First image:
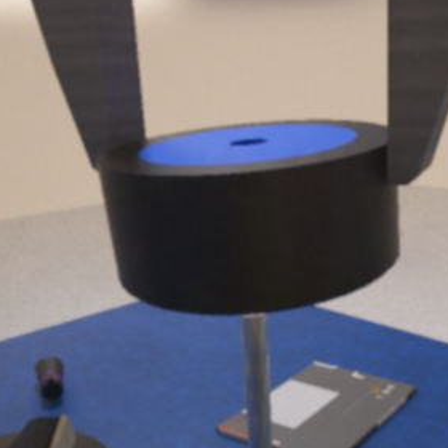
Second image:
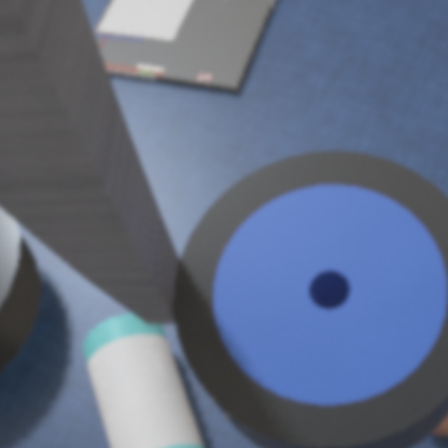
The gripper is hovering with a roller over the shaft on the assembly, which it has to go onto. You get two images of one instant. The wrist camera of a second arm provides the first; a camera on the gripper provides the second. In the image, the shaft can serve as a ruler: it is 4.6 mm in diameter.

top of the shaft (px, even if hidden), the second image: (323, 346)
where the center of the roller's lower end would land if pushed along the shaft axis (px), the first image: (263, 317)
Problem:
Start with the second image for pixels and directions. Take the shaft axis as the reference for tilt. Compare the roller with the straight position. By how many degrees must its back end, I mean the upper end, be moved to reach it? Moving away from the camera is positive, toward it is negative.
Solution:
+5°
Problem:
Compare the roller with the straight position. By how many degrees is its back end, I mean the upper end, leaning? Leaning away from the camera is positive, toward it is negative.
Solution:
-5°
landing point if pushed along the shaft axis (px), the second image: (339, 355)
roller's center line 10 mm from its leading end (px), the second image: (333, 311)
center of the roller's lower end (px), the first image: (261, 259)
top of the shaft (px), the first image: (253, 312)
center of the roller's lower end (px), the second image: (337, 331)
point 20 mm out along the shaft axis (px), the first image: (247, 200)
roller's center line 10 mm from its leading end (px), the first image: (254, 202)
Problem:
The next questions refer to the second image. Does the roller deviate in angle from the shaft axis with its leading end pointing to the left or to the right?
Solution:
right
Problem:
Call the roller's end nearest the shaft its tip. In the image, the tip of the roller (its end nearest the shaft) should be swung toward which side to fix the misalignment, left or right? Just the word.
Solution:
left
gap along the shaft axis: 10.4 mm
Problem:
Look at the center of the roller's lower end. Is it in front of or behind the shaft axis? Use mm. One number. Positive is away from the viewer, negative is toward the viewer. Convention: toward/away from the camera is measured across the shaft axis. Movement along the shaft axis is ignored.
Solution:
-2.0
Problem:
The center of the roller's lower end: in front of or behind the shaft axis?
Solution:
in front
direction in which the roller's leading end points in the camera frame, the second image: [0.02, 0.32, 0.95]
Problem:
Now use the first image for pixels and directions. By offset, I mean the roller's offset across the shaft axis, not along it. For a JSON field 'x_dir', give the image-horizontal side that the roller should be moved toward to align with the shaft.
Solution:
left
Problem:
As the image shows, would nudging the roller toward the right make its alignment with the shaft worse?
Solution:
Yes
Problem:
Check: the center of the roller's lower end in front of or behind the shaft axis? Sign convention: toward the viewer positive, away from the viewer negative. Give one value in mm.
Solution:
2.7
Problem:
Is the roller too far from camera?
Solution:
No
